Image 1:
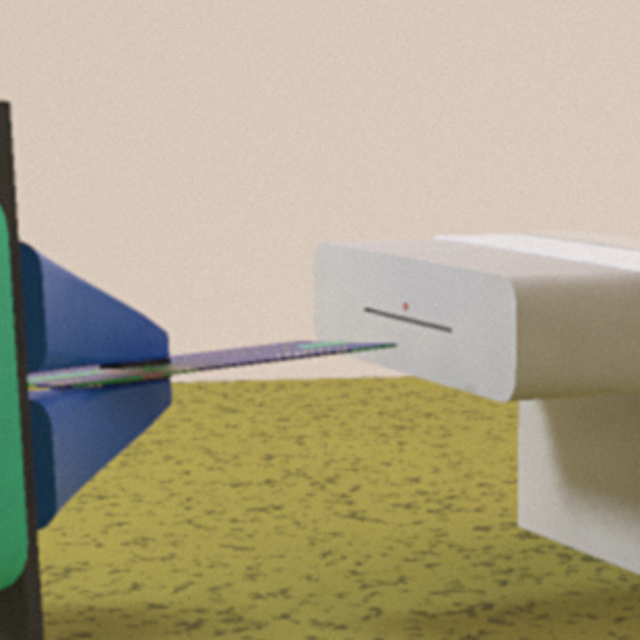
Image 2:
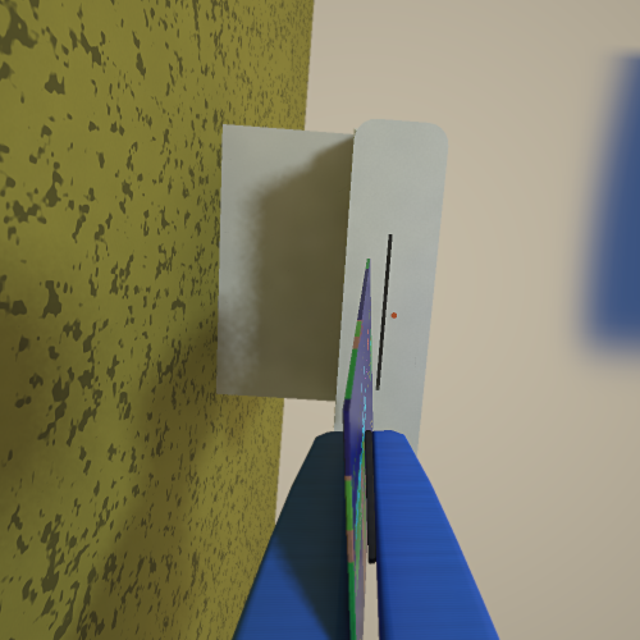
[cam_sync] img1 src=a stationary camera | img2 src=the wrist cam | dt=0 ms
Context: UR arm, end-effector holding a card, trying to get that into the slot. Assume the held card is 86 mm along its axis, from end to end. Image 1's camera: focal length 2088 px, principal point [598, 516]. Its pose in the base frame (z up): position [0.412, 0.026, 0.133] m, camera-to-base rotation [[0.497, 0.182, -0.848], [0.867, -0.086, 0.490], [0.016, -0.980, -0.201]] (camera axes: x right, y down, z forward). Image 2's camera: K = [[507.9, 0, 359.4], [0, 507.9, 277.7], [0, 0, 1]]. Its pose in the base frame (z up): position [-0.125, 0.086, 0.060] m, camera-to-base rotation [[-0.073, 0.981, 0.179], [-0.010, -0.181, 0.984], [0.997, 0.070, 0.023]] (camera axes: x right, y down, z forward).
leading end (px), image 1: [345, 343]
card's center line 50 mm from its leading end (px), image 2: [362, 438]
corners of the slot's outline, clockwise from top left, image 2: [388, 237], [392, 237], [379, 387], [375, 387]
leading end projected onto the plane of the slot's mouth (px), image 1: [414, 340]
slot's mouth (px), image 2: [383, 314]
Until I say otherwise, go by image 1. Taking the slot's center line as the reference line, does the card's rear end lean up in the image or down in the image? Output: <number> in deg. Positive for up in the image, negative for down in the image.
-4
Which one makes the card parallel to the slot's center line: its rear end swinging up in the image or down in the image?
up
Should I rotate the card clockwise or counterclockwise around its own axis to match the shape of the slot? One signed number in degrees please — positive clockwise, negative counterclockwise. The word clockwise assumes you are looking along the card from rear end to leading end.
5
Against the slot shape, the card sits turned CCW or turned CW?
CCW
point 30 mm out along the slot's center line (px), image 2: [389, 341]
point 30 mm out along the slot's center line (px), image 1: [298, 324]
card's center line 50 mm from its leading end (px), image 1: [161, 366]
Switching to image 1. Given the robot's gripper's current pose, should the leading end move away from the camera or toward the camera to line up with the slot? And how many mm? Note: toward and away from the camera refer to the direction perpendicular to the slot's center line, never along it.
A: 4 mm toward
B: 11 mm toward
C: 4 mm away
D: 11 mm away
C
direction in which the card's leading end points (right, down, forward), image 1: [0.82, -0.15, 0.55]
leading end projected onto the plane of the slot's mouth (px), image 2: [368, 327]
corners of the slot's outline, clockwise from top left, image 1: [365, 307], [450, 327], [450, 333], [365, 312]
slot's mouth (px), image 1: [406, 319]
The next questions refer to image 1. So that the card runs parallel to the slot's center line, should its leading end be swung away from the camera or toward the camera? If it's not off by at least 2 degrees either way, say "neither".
toward
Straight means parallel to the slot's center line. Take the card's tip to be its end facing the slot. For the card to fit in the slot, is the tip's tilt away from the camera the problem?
Yes
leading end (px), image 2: [370, 345]
